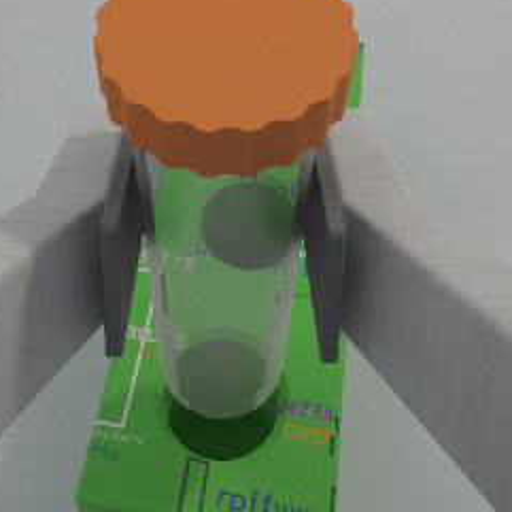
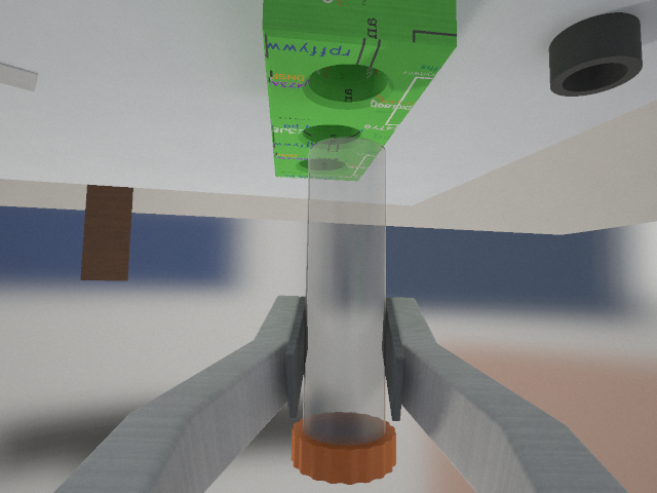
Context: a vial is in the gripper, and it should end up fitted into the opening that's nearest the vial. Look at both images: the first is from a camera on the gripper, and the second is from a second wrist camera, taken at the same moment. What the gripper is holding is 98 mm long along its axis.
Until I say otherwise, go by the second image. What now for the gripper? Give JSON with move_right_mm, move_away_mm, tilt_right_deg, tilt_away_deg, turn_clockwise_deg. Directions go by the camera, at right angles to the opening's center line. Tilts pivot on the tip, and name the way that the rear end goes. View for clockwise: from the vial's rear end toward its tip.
{"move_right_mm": -0.1, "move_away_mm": -0.1, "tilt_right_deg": 0, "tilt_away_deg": 1, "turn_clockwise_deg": 0}
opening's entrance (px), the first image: (221, 393)
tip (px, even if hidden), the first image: (221, 354)
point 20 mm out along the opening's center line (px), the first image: (221, 356)
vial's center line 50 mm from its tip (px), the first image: (222, 229)
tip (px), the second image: (347, 149)
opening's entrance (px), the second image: (347, 89)
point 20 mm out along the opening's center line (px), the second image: (347, 147)
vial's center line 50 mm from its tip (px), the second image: (345, 301)
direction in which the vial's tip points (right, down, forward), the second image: [0.02, -1.00, 0.09]
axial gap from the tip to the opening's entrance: 20.8 mm
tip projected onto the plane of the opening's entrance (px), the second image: (348, 89)
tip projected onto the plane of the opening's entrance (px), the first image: (220, 392)
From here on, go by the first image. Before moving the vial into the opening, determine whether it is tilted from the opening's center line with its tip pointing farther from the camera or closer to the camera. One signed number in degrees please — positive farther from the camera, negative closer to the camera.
0.6
